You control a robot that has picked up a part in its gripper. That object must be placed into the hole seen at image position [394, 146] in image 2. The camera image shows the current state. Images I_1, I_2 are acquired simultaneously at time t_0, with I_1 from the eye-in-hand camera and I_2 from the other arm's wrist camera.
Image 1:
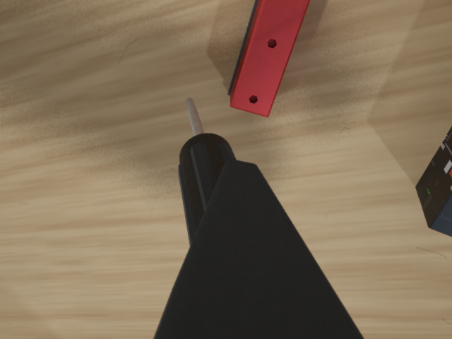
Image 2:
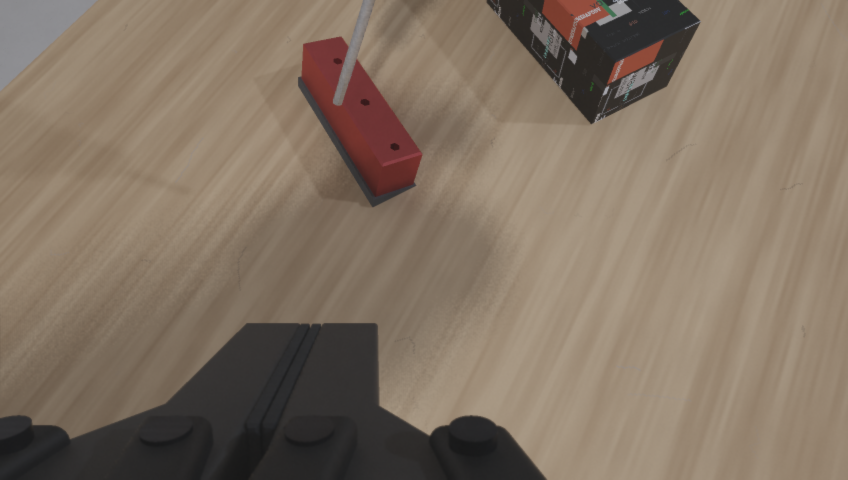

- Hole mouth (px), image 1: (253, 99)
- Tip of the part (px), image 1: (189, 101)
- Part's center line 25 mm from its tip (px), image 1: (196, 125)
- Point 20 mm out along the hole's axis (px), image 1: (255, 114)
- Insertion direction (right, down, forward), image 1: [0.03, -0.47, 0.88]
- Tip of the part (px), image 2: (337, 102)
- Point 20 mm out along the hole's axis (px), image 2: (403, 113)
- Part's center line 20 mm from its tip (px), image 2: (351, 56)
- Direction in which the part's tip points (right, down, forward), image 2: [-0.35, 0.62, 0.70]
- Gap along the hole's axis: 33 mm
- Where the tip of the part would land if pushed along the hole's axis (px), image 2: (329, 161)
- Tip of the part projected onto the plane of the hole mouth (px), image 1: (196, 78)

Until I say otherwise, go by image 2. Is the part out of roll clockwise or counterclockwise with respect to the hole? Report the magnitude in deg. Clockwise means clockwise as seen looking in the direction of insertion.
Hard to tell from this view: somewhere between 8.0° clockwise and 24.0° counterclockwise. A closer look or another angle would help.

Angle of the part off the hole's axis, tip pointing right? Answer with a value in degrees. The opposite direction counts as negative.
-7.7

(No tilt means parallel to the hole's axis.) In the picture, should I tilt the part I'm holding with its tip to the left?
No

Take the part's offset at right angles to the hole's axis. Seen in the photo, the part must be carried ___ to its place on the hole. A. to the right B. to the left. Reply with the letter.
A

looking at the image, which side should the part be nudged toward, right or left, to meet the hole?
right

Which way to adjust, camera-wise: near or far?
Far.

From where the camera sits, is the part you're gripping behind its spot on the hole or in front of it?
In front

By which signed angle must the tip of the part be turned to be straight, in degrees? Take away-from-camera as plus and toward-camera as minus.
+8.3°
